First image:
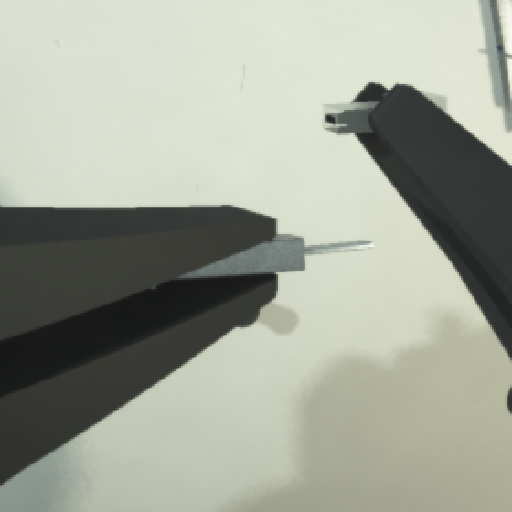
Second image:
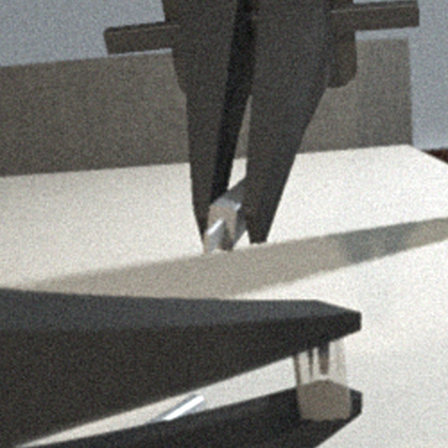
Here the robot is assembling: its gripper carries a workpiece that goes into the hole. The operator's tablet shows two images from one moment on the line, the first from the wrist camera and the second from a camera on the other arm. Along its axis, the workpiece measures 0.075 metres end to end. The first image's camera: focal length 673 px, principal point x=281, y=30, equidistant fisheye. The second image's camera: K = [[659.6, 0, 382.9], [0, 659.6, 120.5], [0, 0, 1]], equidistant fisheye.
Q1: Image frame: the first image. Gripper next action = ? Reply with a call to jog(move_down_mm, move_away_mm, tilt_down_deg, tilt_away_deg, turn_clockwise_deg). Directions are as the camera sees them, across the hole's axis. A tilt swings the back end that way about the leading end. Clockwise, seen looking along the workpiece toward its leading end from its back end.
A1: jog(-24.5, 12.3, 2, 0, 14)

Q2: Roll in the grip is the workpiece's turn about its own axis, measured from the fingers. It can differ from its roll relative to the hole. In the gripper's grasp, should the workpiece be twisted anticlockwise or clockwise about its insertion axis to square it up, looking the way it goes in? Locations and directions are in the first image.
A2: Clockwise

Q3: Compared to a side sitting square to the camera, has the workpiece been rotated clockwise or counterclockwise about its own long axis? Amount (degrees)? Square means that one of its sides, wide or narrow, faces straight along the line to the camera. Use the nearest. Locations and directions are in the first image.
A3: Can't tell exactly from this view: probably between 34° clockwise and 0°. A closer look or another angle would help.
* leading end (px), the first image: x=367, y=244
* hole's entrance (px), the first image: x=330, y=119
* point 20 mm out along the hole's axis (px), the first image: x=233, y=125
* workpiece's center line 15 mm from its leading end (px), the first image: x=288, y=252
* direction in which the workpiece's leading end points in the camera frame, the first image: [0.95, 0.02, 0.30]
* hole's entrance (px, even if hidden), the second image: x=324, y=330
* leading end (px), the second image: x=206, y=245
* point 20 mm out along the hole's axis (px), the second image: x=326, y=295
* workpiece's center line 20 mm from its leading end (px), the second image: x=227, y=221
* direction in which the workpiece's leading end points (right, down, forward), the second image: [0.04, 0.07, -1.00]
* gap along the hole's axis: 0.2 mm
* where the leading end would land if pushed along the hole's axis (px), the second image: x=205, y=245
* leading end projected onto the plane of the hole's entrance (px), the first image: x=368, y=244
